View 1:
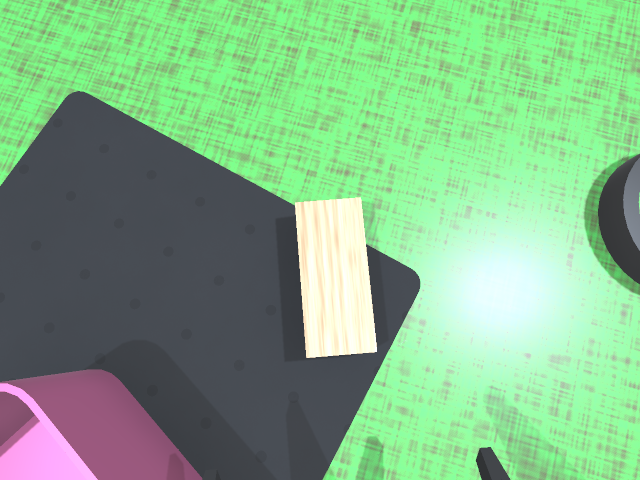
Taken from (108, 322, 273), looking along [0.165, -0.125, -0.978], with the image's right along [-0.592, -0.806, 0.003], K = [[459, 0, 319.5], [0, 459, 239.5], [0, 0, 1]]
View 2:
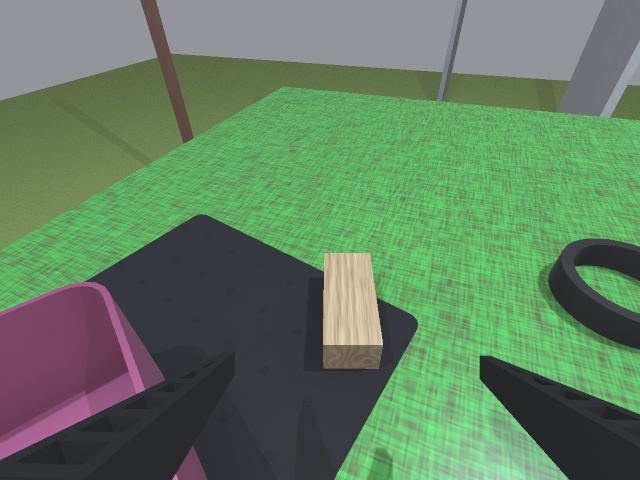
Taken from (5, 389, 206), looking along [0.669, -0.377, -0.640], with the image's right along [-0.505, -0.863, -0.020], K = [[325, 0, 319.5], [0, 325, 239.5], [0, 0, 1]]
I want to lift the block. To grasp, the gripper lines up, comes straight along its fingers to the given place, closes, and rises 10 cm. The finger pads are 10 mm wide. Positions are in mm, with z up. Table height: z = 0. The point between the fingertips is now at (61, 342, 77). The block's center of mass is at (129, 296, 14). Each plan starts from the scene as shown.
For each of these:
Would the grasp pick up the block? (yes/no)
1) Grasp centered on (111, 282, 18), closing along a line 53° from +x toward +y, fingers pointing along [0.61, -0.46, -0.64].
yes
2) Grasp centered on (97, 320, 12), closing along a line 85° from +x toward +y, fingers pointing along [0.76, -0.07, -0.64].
no
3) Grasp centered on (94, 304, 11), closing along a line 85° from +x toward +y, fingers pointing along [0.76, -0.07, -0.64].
no
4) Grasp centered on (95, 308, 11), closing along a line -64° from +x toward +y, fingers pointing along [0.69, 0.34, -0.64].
no
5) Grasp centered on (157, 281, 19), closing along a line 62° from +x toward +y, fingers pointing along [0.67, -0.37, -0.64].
yes
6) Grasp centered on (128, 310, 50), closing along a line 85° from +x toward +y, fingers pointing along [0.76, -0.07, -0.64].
no
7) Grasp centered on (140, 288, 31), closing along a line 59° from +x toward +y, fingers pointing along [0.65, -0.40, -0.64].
no
